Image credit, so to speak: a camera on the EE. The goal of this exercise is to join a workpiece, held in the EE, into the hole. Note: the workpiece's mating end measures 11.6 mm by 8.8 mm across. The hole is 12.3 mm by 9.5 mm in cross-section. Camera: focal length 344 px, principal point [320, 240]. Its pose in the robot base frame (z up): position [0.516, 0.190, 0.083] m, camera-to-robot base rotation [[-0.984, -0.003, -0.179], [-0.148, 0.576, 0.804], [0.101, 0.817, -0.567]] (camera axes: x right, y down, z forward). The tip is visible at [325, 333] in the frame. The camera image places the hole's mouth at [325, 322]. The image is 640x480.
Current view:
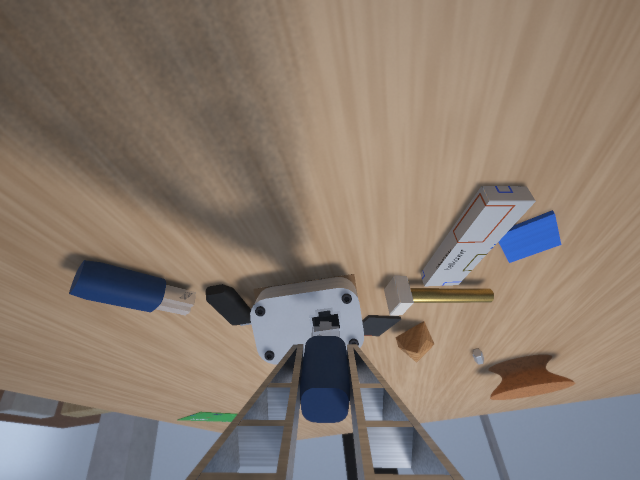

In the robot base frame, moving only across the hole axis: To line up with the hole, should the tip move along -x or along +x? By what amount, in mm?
0.2 mm -x
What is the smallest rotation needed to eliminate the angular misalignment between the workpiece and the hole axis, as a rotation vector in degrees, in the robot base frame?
[0, 0, 0]
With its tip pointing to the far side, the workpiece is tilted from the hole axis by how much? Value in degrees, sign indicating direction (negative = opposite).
-0.1
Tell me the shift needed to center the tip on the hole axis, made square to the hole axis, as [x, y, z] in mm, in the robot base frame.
[-0.2, -0.2, -0.2]
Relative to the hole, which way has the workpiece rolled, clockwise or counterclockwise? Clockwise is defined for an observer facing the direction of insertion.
clockwise
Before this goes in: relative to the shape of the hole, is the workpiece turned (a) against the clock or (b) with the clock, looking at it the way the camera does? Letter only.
b
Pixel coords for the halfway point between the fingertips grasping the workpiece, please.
[325, 356]
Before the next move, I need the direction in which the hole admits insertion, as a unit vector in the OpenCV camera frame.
[0.01, -0.20, 0.98]
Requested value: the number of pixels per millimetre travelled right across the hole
2.1
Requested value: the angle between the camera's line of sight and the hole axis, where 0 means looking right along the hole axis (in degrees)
25.0
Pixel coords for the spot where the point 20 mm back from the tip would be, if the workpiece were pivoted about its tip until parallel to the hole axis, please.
[325, 357]
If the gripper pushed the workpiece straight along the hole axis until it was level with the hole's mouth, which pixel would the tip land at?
[325, 323]
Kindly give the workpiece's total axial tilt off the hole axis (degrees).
0.4
